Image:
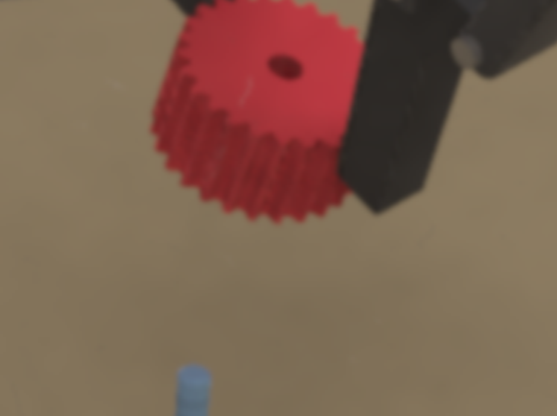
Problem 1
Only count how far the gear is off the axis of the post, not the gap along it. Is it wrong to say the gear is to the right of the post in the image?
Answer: No

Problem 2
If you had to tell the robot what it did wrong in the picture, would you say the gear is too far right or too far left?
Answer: I'd say it's too far right.

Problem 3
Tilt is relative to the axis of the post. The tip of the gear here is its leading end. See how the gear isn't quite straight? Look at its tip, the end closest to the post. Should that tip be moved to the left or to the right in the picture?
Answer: Right

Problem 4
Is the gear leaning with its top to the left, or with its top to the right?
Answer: Top to the right

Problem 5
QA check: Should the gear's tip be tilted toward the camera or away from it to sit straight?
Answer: The tip should be tilted 16° toward the camera.

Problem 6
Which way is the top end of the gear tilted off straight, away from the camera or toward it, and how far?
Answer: Toward the camera, 16 degrees

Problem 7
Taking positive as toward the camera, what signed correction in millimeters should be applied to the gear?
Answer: +5.3 mm
